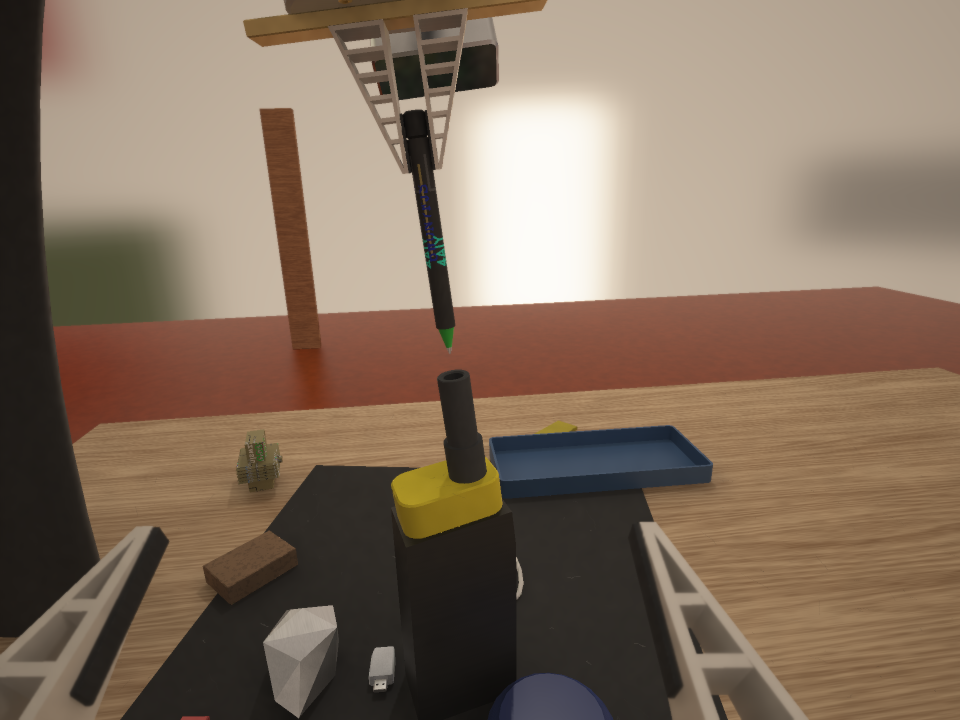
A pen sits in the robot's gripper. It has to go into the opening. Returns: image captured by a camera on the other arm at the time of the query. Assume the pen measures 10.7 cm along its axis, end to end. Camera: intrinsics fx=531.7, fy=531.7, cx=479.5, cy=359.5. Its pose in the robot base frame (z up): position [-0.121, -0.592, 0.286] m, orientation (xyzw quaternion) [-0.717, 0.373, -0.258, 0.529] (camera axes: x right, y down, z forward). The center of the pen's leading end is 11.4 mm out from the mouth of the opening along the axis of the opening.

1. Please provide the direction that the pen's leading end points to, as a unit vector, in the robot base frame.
[0.08, -0.06, -0.99]
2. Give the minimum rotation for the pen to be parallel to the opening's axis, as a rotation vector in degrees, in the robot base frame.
[0, 0, 0]
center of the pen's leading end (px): (449, 353)
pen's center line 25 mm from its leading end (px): (442, 303)
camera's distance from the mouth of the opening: 26.1 cm
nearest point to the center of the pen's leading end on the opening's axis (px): (449, 353)
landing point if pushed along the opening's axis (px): (453, 375)
